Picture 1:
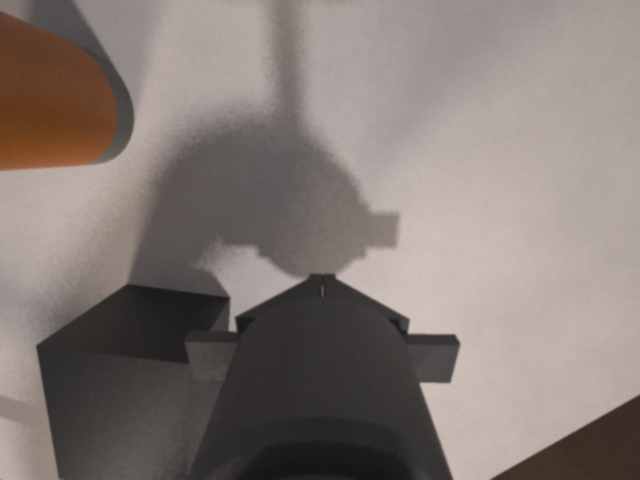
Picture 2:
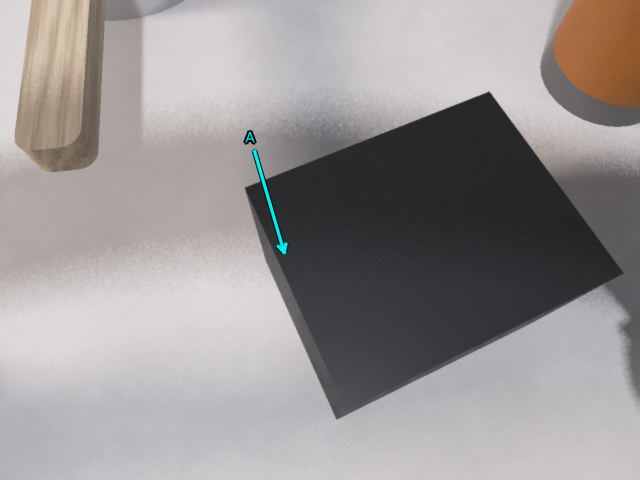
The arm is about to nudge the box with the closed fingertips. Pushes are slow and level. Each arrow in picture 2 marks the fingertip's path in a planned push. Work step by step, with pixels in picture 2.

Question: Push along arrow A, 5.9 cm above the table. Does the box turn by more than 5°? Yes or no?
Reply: Center of mass: (408, 265)
Path: (254, 151) to (284, 252)
Looking along the push, its line passes 4.3 cm right of the center of mass.
Pushing on the right turns it counterclockwise.
Answer: Yes
